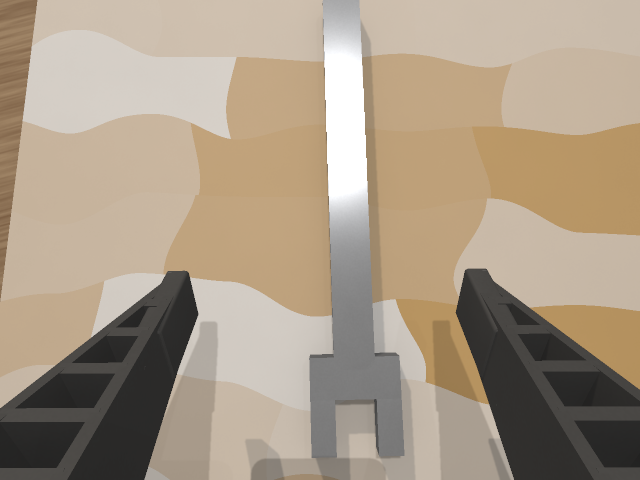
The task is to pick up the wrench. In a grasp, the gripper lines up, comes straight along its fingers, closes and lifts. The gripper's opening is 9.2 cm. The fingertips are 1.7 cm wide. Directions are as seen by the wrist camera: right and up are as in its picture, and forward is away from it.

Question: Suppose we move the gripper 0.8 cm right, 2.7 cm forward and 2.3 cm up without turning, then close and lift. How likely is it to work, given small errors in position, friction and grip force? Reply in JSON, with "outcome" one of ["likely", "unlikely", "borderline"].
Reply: {"outcome": "borderline"}

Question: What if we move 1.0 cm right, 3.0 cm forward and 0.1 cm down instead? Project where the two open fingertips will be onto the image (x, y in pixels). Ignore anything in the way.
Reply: (238, 287) and (458, 285)

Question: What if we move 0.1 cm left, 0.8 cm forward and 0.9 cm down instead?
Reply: (196, 314) and (448, 312)

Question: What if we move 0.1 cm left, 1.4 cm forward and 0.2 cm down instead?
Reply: (202, 294) and (443, 292)
